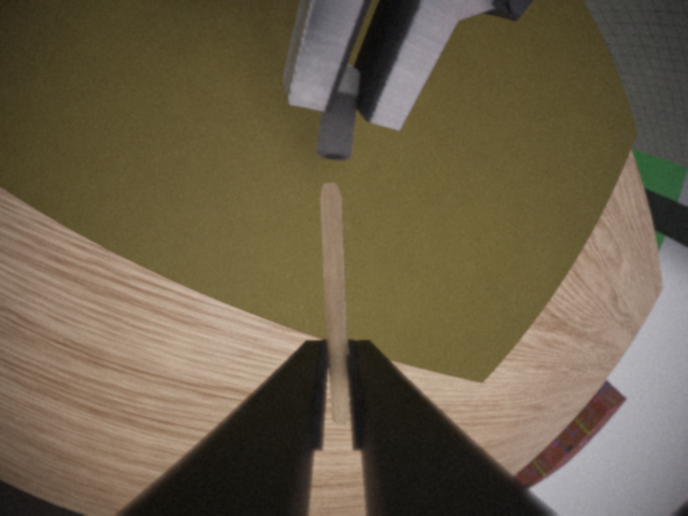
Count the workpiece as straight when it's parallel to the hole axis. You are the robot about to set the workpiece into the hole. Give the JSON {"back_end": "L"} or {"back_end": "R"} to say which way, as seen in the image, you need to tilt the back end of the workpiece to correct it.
{"back_end": "L"}
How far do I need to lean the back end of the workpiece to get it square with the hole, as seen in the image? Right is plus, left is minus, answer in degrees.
-9°
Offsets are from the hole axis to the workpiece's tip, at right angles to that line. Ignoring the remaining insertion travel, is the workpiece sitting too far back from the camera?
No.
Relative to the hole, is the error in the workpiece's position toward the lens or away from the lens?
Toward the lens
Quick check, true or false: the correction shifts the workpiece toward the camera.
False
